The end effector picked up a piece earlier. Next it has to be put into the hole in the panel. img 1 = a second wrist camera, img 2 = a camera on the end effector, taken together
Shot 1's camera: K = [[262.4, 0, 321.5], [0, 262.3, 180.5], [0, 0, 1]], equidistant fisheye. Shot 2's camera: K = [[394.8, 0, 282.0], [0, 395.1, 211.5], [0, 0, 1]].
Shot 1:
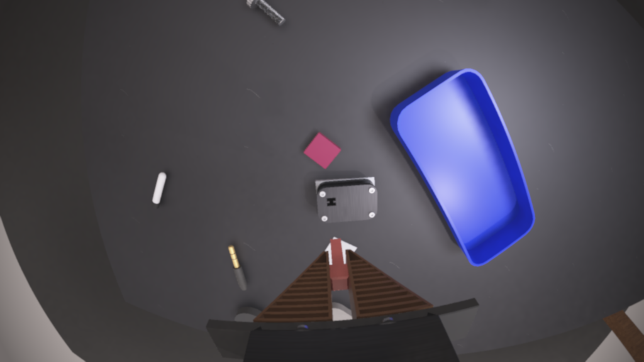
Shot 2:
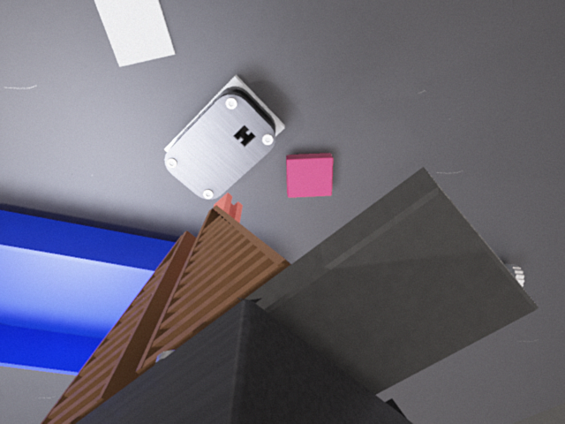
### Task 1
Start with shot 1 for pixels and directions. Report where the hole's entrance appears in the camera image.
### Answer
(331, 202)
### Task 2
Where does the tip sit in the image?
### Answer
(335, 243)
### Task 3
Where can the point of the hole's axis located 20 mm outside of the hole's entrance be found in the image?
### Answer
(332, 211)
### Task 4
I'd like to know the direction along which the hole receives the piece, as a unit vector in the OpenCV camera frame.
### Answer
[-0.01, -0.33, 0.95]
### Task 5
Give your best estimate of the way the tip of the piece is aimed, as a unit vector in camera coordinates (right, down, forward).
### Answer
[-0.01, -0.32, 0.95]
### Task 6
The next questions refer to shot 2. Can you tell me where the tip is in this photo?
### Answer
(228, 205)
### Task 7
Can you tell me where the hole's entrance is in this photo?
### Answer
(244, 136)
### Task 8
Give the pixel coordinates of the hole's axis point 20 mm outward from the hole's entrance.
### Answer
(241, 151)
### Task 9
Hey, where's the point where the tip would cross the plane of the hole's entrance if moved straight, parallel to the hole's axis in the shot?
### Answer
(244, 136)
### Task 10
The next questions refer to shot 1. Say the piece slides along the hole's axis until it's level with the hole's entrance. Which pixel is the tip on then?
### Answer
(331, 202)
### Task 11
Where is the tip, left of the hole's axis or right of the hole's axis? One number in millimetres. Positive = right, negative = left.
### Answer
-0.1
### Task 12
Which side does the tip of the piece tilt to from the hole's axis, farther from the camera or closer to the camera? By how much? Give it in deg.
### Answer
0°
